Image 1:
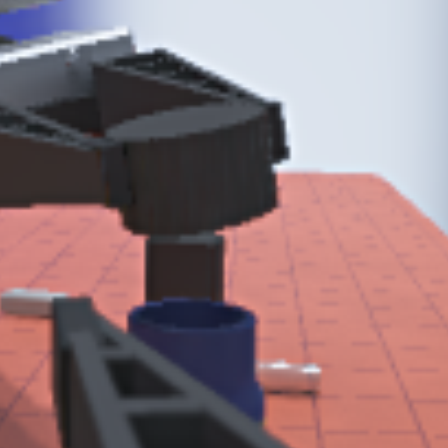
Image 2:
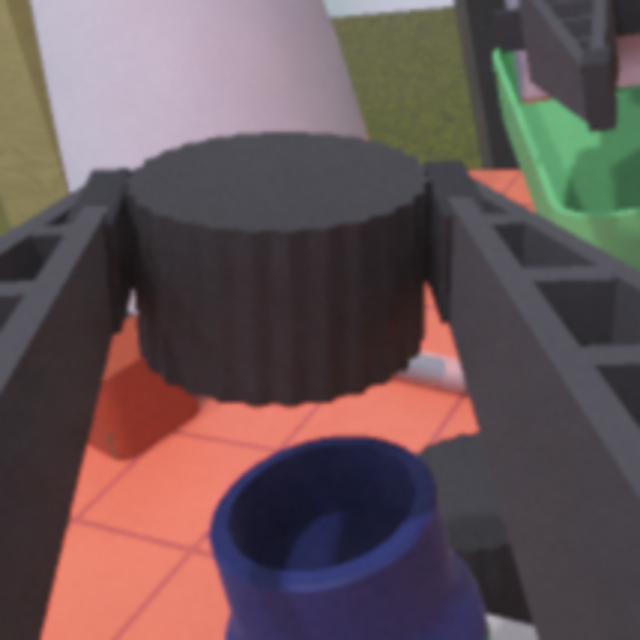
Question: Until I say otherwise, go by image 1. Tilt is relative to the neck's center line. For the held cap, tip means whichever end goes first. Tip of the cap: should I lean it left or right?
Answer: Left.
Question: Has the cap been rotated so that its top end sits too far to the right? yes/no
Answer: no
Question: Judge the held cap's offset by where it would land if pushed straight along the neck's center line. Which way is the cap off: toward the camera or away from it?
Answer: Toward the camera, 3.2 mm.
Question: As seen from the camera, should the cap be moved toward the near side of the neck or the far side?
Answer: far
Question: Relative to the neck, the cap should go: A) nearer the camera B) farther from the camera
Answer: B
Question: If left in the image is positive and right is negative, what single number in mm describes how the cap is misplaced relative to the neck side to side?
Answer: -1.4 mm
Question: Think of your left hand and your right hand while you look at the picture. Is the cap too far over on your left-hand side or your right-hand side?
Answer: It's too far over on the right-hand side.
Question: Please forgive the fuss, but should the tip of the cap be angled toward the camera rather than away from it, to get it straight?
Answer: Yes
